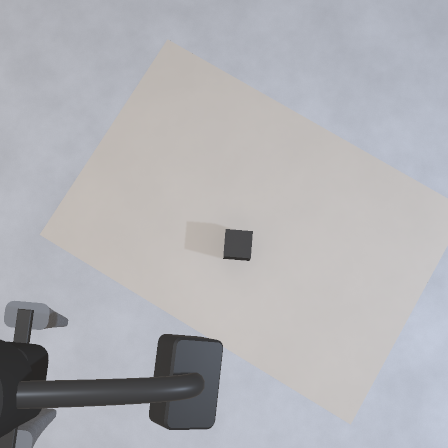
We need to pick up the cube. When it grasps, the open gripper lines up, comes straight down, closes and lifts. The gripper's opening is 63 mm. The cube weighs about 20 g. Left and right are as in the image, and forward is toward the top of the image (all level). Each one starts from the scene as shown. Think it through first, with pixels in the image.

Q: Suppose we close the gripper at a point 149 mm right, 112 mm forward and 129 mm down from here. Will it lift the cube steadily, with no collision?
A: Open fingertips: (236, 275) and (241, 215)
Their height above the table: 15 mm
Way in: clear.
The fingers overlap it by 13 mm from their tips.
Width at the pads: 27 mm
Once gripped, the pads press on it head-on.
Weight: about 20 g
Center of mass: (237, 245), 1 mm horizontally from the middle of where it's gripped
The pads can hold that.
Answer: Yes

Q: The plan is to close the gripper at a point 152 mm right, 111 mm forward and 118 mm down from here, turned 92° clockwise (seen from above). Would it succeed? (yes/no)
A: Open fingertips: (211, 240) and (272, 248)
Their height above the table: 25 mm
Way in: clear.
The fingers overlap it by 3 mm from their tips.
Width at the pads: 27 mm
Once gripped, the pads press on it head-on.
Weight: about 20 g
Center of mass: (237, 245), 0 mm horizontally from the middle of where it's gripped
The pads can hold that.
Answer: yes
